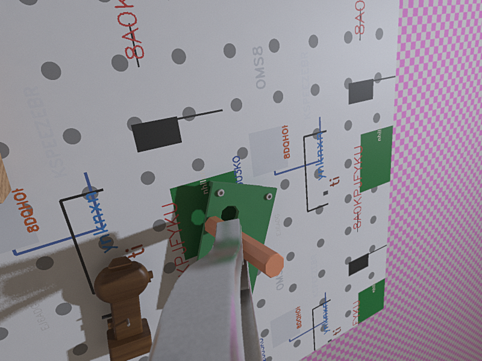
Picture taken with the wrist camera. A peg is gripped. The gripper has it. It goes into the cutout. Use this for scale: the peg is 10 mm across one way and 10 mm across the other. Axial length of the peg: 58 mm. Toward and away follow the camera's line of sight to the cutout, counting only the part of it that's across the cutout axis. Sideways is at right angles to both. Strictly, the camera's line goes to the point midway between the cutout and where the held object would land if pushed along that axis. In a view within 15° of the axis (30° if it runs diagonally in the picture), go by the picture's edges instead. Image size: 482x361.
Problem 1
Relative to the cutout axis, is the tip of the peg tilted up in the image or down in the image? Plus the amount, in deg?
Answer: Down, 6°
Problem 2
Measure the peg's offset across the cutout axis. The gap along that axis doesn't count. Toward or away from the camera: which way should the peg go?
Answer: Away from the camera
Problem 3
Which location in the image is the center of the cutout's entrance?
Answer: (229, 214)
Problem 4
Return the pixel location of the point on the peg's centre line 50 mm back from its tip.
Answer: (263, 258)
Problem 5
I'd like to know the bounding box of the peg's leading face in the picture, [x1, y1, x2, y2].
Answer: [205, 216, 219, 232]
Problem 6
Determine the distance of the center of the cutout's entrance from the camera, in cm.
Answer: 18.1 cm
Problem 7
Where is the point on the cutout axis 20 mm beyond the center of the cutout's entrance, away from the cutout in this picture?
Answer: (245, 227)
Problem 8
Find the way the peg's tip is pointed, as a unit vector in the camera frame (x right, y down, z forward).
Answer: [-0.49, -0.16, 0.85]
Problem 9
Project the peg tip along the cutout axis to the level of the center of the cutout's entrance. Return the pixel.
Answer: (211, 223)
